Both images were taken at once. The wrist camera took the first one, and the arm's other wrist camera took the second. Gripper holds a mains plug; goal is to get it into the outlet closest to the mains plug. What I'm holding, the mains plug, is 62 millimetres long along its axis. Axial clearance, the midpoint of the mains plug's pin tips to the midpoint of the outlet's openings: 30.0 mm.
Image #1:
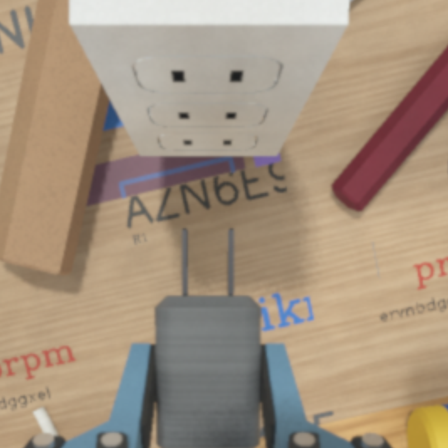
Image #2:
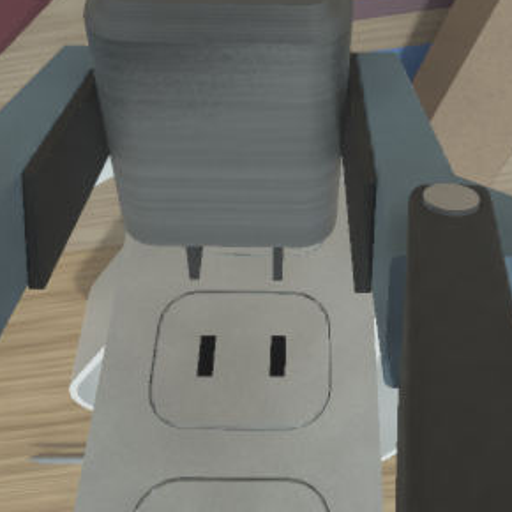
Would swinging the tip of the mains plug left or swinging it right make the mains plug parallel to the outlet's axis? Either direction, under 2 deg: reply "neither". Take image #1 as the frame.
neither

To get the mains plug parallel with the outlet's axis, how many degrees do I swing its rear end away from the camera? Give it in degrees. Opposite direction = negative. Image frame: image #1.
0

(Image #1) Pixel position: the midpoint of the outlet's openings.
(207, 115)

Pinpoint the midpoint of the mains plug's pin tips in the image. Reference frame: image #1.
(207, 229)

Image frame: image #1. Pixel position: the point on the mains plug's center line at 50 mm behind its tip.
(208, 407)

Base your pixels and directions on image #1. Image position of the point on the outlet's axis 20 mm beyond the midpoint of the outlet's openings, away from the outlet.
(207, 192)

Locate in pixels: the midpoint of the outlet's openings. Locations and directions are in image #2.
(242, 355)

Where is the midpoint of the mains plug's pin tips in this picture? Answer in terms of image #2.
(237, 263)

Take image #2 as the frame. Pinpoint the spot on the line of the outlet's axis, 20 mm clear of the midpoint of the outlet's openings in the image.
(239, 297)

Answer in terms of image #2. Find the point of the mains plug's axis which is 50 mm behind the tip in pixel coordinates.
(226, 34)

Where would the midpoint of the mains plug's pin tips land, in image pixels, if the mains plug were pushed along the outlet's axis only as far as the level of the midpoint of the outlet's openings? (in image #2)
(241, 354)

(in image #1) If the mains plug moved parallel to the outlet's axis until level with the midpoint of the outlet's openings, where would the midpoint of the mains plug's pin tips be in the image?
(207, 116)

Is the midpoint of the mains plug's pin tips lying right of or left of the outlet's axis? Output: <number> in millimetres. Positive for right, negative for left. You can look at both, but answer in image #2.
-0.1
